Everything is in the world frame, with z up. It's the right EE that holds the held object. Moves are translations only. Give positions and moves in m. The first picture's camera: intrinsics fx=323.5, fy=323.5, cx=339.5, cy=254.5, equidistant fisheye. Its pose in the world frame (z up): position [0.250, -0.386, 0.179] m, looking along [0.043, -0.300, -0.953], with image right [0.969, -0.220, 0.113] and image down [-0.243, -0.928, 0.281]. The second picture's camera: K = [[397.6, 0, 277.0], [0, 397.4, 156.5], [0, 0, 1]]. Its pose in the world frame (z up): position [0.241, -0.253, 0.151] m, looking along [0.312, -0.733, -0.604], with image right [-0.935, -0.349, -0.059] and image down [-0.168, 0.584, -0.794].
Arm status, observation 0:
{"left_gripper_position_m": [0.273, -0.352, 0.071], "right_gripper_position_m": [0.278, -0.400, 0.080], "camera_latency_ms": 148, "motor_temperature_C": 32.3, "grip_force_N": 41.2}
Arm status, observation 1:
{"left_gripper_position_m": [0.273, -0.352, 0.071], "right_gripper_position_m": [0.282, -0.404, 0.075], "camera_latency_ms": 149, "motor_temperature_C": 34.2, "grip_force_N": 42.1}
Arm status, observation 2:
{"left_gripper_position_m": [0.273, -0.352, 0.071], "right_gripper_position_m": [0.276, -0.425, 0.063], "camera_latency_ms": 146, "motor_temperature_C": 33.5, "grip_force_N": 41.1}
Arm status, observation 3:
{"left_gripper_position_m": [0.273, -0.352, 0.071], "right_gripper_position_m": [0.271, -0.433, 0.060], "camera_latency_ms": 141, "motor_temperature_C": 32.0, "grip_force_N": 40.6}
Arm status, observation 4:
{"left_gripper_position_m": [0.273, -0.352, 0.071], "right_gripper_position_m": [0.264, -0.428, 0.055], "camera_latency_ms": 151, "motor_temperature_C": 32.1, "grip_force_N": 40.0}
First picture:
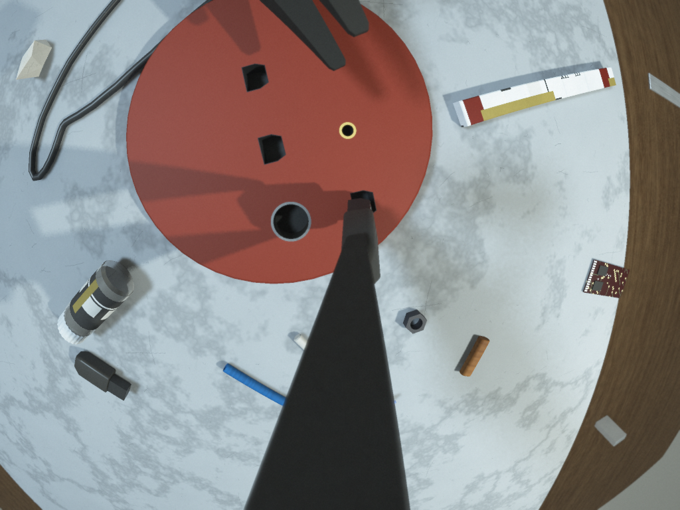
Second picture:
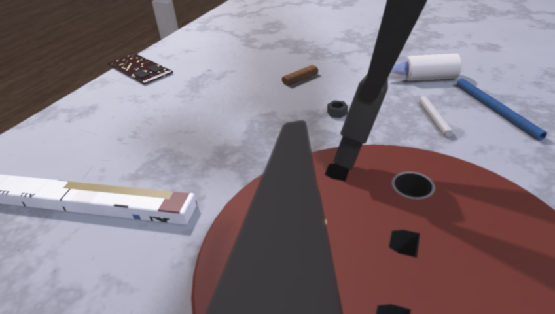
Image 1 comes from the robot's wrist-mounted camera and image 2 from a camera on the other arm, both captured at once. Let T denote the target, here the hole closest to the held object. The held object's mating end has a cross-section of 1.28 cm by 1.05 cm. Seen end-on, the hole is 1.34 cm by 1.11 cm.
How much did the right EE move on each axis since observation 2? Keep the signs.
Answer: [-0.012, -0.003, -0.008]
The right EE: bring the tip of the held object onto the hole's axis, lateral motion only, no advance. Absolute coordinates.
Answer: [0.267, -0.427, 0.055]
